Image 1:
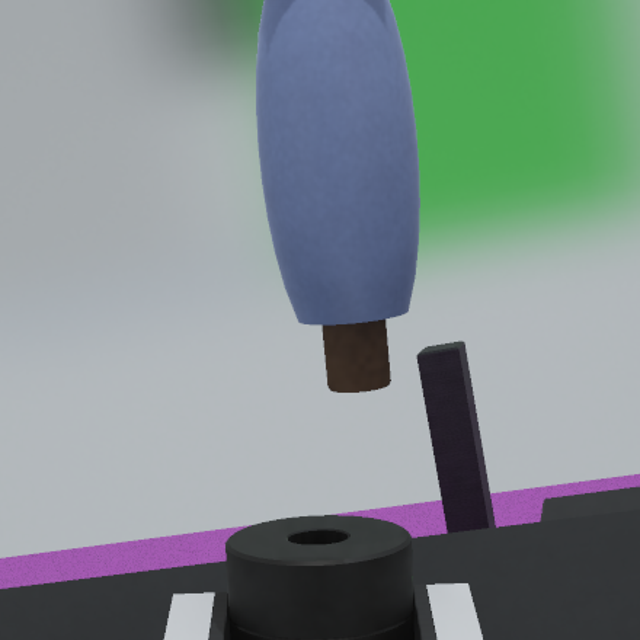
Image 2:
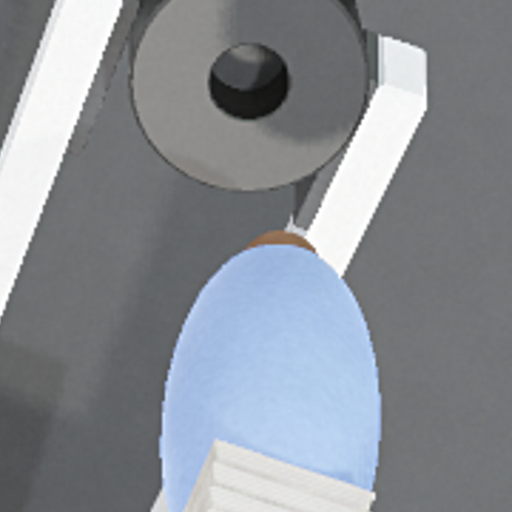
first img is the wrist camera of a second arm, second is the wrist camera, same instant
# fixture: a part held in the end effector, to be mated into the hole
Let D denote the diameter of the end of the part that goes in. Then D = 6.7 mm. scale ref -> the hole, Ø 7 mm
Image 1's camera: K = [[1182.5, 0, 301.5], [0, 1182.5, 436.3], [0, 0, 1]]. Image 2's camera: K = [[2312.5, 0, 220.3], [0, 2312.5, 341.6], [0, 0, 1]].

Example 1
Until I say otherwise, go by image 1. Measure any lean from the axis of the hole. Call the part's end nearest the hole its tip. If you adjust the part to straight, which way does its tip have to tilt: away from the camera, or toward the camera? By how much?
Toward the camera, 3 degrees

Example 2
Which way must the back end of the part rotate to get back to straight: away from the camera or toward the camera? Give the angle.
Away from the camera, 3°

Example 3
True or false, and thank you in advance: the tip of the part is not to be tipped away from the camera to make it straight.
True

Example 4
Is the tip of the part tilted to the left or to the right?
The tip is tilted to the right.

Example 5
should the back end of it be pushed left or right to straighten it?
right

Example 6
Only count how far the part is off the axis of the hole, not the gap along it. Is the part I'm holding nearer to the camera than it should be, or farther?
It's nearer than it should be.

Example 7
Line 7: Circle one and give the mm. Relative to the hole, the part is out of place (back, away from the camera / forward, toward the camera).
Forward, toward the camera, 7.7 mm

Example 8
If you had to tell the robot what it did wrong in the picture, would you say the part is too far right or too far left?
I'd say it's too far right.

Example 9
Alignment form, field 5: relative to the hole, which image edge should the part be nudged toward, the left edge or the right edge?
Left edge
